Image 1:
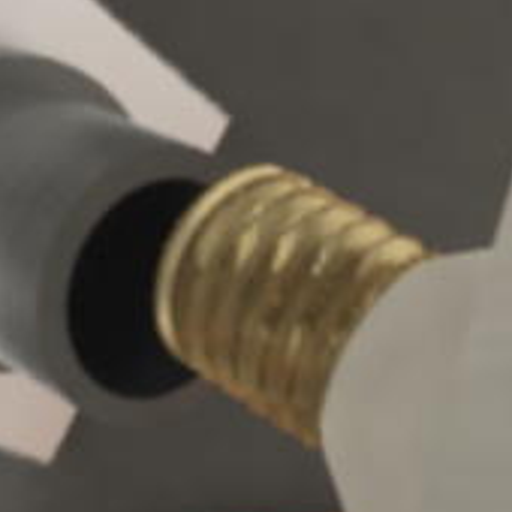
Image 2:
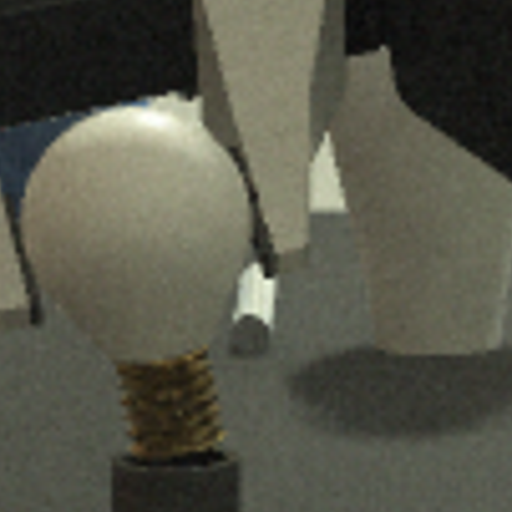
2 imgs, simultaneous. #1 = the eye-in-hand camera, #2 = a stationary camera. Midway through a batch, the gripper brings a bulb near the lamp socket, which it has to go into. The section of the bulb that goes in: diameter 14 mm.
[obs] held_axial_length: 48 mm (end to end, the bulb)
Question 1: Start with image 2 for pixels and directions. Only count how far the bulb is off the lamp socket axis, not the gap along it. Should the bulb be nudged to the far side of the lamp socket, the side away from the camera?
Yes

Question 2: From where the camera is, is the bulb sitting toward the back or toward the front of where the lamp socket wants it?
front

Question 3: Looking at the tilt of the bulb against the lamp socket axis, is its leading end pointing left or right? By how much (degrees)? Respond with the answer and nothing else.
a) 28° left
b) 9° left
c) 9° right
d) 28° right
c
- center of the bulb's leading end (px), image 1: (232, 265)
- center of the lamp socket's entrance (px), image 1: (164, 293)
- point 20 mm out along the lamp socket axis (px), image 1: (401, 412)
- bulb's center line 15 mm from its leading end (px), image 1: (414, 376)
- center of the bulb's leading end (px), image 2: (178, 446)
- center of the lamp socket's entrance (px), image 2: (175, 457)
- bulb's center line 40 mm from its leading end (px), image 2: (125, 168)
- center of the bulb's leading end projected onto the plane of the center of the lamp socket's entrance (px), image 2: (178, 463)
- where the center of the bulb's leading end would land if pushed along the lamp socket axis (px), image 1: (206, 253)

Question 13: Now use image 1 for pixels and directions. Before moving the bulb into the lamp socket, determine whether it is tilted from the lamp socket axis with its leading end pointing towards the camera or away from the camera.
towards
